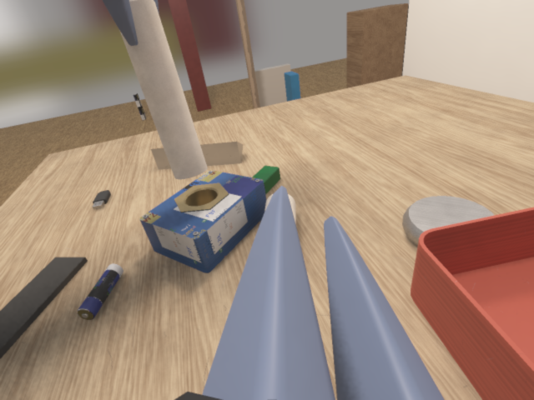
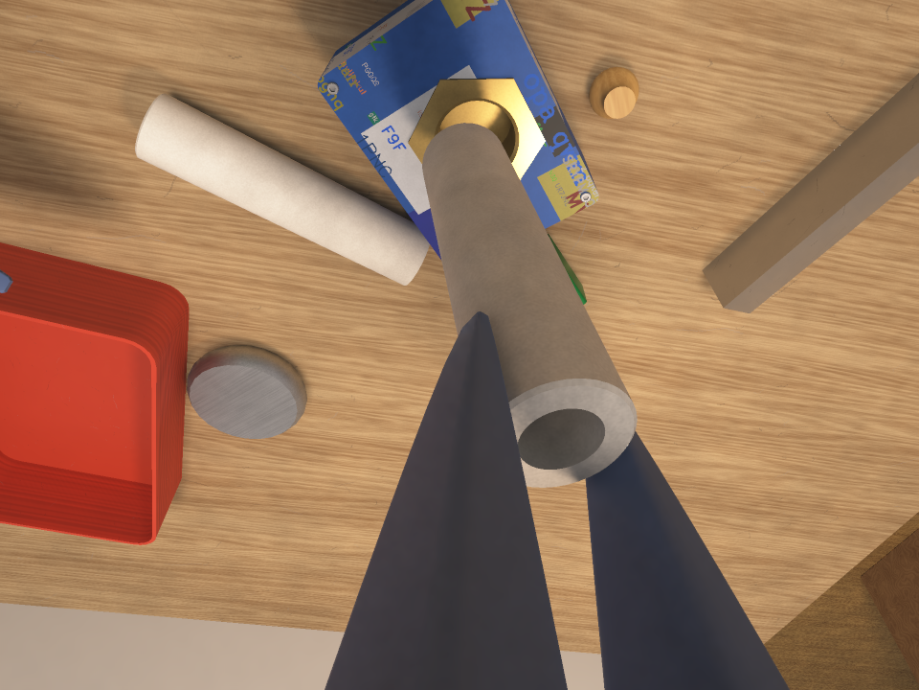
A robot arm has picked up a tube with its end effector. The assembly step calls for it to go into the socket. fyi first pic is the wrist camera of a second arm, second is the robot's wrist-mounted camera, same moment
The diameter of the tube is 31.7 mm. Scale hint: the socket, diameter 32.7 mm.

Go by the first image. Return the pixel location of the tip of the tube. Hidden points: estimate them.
[191, 172]

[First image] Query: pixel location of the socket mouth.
[201, 196]

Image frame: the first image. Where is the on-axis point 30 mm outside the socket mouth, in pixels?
[193, 170]

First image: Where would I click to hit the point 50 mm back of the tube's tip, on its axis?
[173, 119]

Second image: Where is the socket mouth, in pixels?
[476, 142]

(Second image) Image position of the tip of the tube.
[464, 165]

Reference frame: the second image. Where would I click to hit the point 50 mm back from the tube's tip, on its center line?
[486, 229]

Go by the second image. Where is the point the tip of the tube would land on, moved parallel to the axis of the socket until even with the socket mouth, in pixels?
[463, 134]

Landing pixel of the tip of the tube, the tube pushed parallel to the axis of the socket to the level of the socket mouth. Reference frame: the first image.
[199, 199]

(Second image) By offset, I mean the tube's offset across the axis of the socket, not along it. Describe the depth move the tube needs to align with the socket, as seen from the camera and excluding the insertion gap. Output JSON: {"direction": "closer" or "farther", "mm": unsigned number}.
{"direction": "farther", "mm": 3.5}

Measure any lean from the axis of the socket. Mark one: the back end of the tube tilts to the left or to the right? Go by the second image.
right

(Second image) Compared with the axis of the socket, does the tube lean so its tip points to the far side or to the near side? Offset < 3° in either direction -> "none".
none

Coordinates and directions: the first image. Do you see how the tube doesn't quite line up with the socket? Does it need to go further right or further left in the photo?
It needs to go further right.

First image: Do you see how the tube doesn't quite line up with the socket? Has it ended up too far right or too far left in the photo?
It's ended up too far left.
